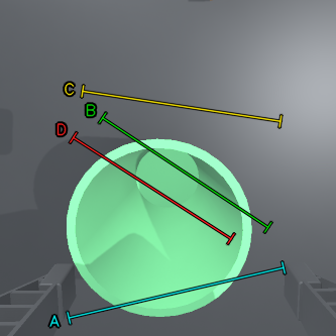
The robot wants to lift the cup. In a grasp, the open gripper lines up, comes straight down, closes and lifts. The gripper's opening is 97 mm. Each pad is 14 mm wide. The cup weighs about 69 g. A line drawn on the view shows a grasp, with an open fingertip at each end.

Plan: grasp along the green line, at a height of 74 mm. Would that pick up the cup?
Yes.
